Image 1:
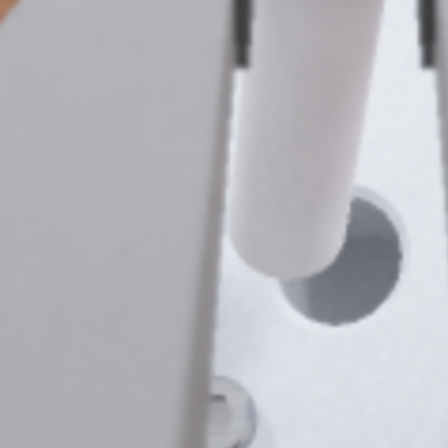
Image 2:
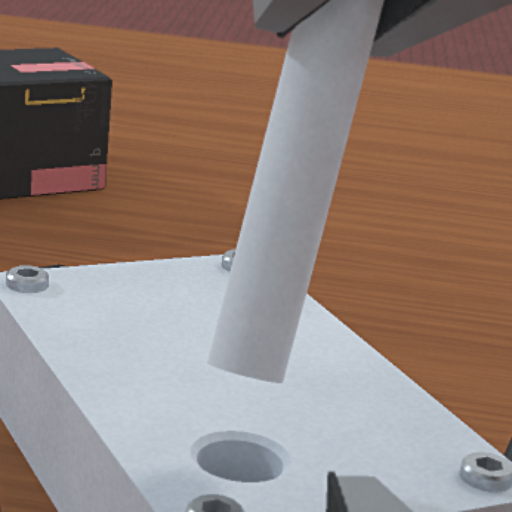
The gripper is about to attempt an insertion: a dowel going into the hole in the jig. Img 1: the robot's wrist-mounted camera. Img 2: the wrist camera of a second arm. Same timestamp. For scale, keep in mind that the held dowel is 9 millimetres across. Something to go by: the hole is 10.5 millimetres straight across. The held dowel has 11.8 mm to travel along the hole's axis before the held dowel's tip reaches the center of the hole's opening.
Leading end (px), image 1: [286, 225]
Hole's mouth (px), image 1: [336, 256]
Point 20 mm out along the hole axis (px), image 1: [278, 180]
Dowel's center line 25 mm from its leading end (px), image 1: [312, 31]
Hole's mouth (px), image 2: [240, 455]
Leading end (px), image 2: [244, 372]
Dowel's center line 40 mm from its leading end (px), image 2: [334, 27]
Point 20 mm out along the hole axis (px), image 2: [260, 303]
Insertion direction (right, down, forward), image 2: [-0.08, 0.89, 0.45]
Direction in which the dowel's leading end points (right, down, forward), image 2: [-0.24, 0.96, 0.11]
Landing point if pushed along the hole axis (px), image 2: [233, 460]
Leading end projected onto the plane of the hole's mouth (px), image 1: [320, 267]

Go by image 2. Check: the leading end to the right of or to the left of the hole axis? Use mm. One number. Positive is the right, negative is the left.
-0.7

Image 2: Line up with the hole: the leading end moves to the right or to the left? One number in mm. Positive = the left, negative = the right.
-0.7

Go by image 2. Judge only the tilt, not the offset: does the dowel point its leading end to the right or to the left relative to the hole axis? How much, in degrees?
Left, 7 degrees

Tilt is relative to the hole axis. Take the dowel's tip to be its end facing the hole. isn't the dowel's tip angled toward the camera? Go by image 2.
yes

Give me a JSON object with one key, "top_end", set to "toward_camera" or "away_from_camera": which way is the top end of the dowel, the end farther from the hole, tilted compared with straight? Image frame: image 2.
{"top_end": "away_from_camera"}

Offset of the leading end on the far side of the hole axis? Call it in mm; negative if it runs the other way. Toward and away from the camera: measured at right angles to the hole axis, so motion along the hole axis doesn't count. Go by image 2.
-1.4

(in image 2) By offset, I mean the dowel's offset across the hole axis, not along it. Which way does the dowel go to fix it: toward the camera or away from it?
Away from the camera, 1.4 mm.

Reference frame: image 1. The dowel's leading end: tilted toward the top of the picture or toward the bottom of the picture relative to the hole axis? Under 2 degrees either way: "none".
Down
